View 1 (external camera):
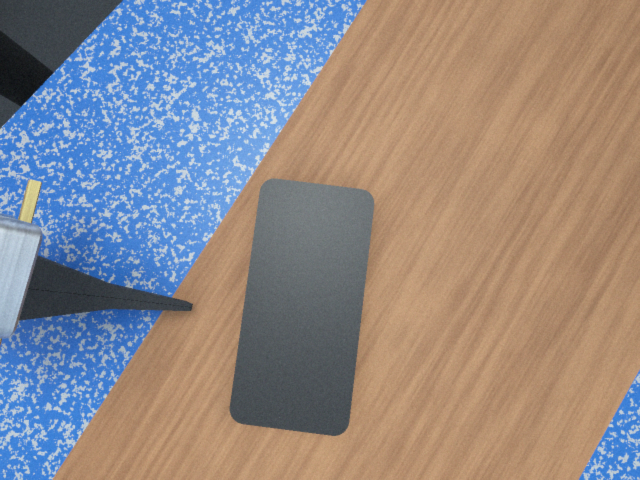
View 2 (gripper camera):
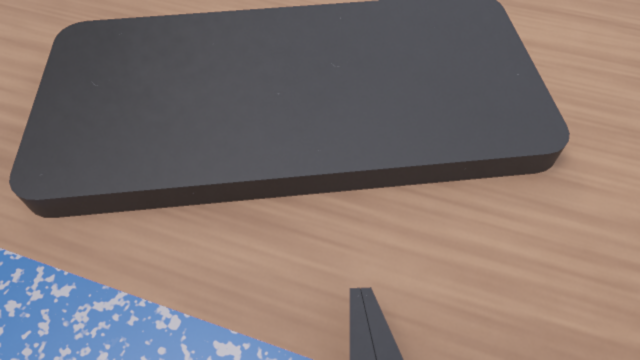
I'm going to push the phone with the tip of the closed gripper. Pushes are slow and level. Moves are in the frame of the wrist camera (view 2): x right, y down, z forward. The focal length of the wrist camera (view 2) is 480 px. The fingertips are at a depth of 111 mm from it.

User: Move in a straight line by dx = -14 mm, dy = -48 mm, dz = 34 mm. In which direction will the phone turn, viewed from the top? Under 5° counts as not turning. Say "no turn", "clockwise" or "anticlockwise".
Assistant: no turn
